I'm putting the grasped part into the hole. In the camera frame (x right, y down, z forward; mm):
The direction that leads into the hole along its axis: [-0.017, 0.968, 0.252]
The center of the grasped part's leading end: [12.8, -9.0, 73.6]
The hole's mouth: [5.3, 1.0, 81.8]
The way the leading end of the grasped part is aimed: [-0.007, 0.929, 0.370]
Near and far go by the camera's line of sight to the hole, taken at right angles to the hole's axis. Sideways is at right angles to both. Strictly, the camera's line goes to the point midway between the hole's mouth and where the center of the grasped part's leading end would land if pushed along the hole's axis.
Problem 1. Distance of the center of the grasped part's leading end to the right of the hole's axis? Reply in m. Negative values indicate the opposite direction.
0.008
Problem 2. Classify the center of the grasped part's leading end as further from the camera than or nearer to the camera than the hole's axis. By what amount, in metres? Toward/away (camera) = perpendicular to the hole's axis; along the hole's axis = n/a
0.004 m nearer
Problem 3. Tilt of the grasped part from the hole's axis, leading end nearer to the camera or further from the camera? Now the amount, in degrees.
7 degrees further
